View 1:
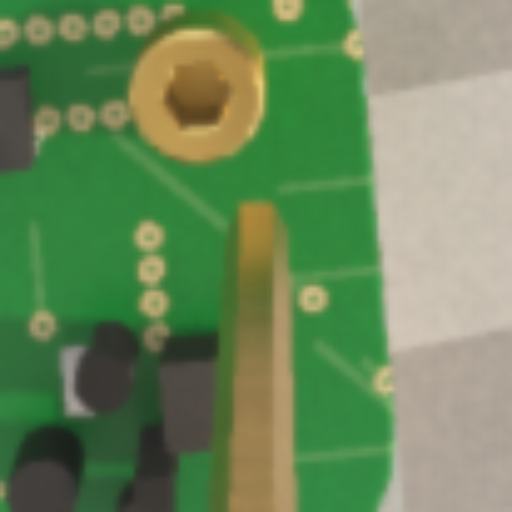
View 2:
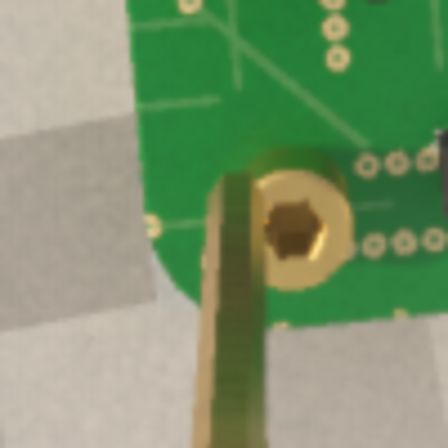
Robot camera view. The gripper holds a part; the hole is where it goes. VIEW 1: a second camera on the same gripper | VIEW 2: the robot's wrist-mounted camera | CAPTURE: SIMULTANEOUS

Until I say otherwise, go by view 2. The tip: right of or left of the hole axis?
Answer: Left
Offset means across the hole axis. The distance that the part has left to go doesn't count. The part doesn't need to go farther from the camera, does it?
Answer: Yes, it does.
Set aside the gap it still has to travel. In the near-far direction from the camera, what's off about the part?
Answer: It's too near the camera.
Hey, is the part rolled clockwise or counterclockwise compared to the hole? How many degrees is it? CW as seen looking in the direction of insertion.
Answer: Clockwise, 6°
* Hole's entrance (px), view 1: (196, 98)
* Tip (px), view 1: (257, 230)
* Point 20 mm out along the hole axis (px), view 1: (183, 198)
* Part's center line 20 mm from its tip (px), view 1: (254, 360)
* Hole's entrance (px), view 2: (292, 232)
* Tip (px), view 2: (236, 196)
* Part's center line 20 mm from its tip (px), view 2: (233, 323)
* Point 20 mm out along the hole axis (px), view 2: (299, 354)
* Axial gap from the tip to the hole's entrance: 8 mm
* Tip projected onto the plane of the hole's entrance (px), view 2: (237, 154)
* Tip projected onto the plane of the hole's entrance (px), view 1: (258, 186)
